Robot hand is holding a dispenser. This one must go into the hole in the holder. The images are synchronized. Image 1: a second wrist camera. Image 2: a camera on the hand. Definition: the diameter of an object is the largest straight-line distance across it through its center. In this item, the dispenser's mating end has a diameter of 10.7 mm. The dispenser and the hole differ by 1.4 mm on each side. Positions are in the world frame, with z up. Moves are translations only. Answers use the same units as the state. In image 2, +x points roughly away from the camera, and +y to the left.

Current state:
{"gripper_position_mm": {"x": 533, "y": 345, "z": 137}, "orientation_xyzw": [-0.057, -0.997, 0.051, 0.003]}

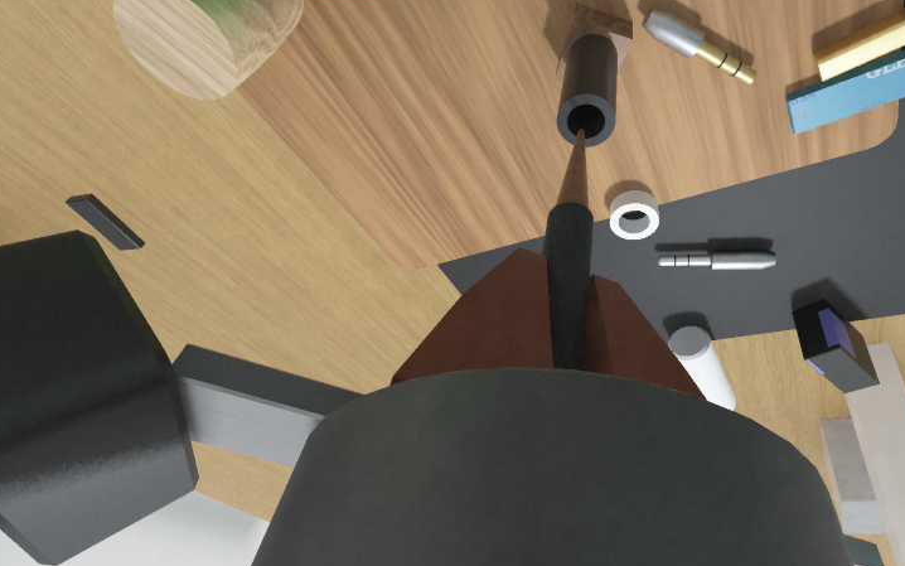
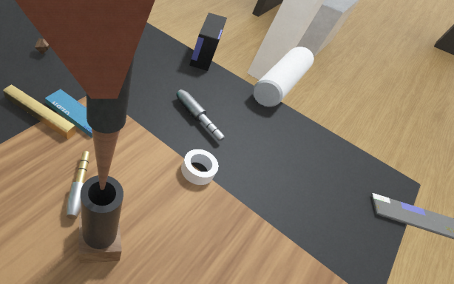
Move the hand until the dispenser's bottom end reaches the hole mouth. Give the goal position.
{"x": 534, "y": 345, "z": 130}
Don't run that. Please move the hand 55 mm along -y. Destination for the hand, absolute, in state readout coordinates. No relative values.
{"x": 533, "y": 290, "z": 137}
